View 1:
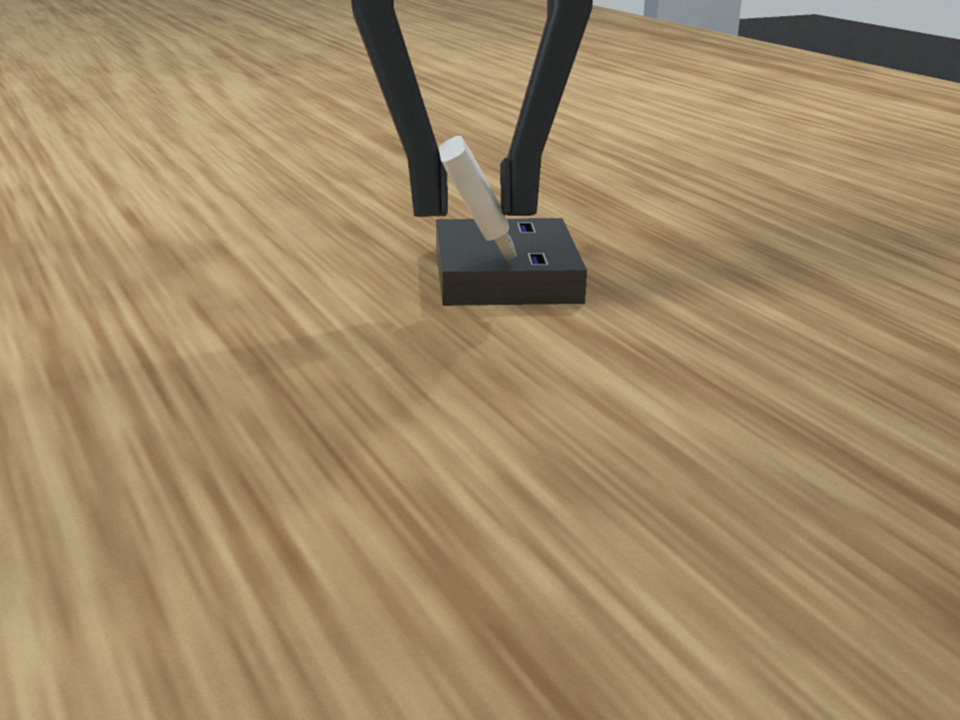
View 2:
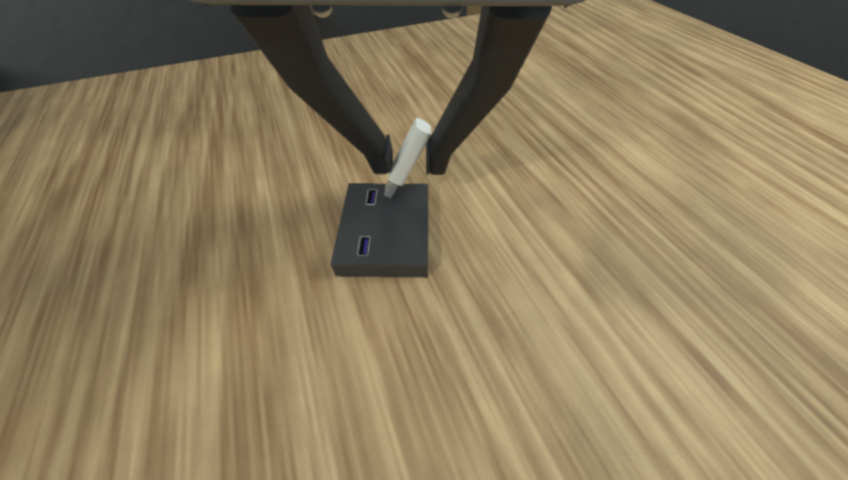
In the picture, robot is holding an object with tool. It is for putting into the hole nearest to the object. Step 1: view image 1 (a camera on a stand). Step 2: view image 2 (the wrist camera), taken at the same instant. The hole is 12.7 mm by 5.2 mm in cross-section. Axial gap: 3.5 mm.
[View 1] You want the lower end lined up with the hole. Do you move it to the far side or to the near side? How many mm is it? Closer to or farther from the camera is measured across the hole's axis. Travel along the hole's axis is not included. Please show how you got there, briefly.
View 1: lower end at (509, 251), hole at (537, 259)
View 2: lower end at (388, 192), hole at (371, 196)
Let g be the gap along the axis, d the offset away from view 1's camera, and s the offset to the right in view 1
s ≈ -10.7 mm
In view 1 it looks 2.4 mm out along the axis: 0.94 g + 0.33 d = 2.4
In view 2 it looks 1.3 mm out along the axis: 0.71 g - 0.66 d + 0.26 s = 1.3
Solving: g = 3.4 mm, d = -2.5 mm
So: 2.5 mm to the far side
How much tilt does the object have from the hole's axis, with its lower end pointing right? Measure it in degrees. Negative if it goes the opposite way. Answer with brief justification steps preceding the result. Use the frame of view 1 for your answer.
Lower end at (509, 251)
30 mm back along its center line: (474, 189)
If it were straight, that would be at (511, 173)
The difference has a component of 36.4 px left
At about 2.75 px/mm, that's 36.4 / 2.75 = 13.2 mm
Its upper end leans asin(13.2 / 30) = 26° that way, so its lower end points right
So: +26
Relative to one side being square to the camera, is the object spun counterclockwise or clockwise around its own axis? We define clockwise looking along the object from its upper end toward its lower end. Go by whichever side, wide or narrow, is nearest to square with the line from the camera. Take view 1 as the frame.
Clockwise
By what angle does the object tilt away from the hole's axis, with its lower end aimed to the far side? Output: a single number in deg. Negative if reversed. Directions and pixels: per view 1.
+16
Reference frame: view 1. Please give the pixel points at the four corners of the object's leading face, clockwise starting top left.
(502, 246), (512, 241), (517, 257), (506, 262)
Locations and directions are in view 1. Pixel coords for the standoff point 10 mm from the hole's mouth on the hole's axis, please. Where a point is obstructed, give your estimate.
(538, 233)
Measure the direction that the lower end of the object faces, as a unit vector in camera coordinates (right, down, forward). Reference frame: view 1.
[0.44, 0.69, 0.57]
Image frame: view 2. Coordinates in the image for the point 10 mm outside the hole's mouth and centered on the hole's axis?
(369, 185)
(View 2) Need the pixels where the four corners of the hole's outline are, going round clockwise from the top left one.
(368, 189), (376, 190), (374, 204), (366, 204)
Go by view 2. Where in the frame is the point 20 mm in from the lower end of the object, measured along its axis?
(401, 166)
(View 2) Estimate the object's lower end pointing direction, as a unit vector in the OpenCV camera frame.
[-0.47, 0.66, 0.58]
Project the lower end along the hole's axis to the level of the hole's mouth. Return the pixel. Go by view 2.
(388, 195)
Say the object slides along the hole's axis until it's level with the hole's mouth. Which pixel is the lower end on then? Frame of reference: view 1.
(509, 260)
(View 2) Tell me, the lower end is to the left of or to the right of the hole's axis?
Right
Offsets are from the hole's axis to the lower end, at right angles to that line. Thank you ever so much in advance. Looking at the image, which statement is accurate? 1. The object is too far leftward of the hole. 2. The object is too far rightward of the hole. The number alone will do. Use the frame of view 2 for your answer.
2
